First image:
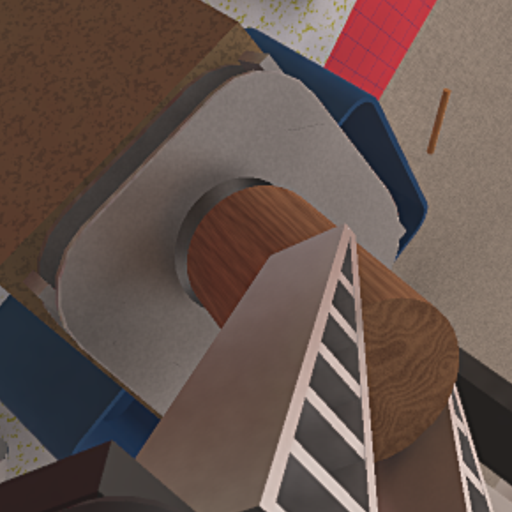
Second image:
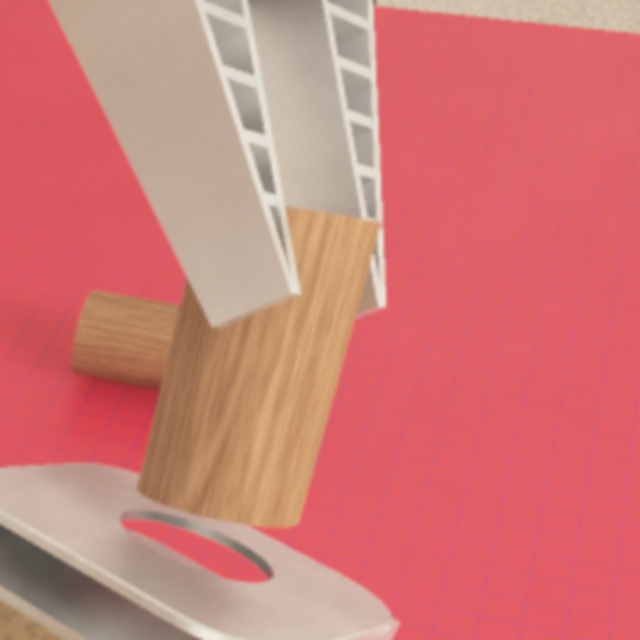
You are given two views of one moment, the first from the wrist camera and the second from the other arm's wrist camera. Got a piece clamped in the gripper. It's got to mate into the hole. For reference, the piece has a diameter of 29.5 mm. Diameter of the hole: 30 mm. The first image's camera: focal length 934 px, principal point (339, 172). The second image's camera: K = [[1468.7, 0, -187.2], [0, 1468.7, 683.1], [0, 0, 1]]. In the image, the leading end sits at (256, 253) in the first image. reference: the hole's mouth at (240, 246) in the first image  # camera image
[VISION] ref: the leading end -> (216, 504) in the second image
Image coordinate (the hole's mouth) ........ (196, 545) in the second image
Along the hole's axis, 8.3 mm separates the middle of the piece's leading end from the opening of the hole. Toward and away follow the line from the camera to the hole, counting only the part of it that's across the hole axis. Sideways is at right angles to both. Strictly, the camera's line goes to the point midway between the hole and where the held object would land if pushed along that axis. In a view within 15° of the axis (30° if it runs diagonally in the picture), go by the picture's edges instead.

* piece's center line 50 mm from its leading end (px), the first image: (372, 375)
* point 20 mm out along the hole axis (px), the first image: (288, 272)
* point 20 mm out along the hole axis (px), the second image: (240, 445)
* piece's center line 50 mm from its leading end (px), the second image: (288, 223)
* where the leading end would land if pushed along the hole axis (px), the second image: (199, 544)
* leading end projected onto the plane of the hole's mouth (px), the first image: (237, 243)
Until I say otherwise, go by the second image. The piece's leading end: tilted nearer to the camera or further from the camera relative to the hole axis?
nearer
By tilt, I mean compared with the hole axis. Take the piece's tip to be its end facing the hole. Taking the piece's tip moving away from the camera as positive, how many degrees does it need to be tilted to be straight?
4°
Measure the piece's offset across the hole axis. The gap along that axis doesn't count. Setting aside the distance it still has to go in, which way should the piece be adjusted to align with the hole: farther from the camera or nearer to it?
Nearer
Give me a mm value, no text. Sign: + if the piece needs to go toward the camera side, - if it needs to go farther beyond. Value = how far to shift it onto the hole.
0.9
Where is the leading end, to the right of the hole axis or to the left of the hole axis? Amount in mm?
right, 0.4 mm
